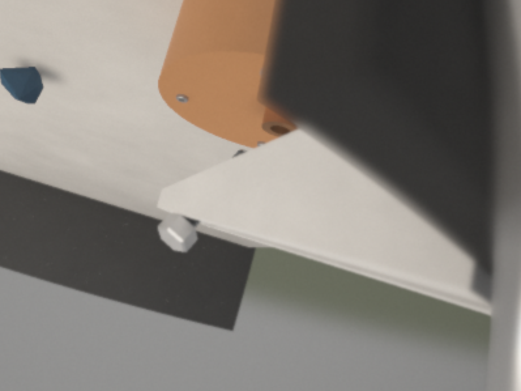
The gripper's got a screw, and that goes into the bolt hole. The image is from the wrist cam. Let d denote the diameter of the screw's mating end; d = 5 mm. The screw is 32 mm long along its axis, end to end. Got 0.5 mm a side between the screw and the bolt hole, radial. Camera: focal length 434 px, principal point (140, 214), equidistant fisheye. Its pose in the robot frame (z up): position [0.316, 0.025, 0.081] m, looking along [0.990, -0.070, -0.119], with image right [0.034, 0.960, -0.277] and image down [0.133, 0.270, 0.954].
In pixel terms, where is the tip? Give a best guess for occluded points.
(245, 156)
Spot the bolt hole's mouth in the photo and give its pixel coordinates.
(280, 130)
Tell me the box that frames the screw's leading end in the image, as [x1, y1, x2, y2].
[238, 148, 253, 163]
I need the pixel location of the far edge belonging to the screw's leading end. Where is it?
(243, 161)
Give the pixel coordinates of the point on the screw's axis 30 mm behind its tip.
(175, 235)
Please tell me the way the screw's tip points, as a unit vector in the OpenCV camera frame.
[0.65, -0.67, 0.35]
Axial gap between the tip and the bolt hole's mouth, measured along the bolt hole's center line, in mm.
12.0 mm
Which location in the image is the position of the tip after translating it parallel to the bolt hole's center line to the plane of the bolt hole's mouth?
(254, 115)
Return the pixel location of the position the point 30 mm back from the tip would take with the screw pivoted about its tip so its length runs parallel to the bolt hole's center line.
(217, 266)
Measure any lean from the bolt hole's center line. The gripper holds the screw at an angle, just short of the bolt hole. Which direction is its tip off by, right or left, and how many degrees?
Right, 21 degrees
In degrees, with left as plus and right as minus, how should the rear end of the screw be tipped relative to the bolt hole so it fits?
-21°
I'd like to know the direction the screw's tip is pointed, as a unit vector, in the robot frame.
[0.28, 0.42, -0.86]
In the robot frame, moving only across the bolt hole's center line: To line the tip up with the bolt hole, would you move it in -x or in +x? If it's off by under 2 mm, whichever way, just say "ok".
+x
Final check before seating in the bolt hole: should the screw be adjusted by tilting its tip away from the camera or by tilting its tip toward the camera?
It should be adjusted by tilting its tip 22° toward the camera.
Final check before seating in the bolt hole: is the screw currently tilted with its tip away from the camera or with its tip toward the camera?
It is tilted with its tip 22° away from the camera.
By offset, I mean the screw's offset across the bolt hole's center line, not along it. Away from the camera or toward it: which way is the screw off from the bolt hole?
toward
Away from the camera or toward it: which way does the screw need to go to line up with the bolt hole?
away
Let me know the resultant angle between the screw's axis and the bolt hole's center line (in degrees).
30°
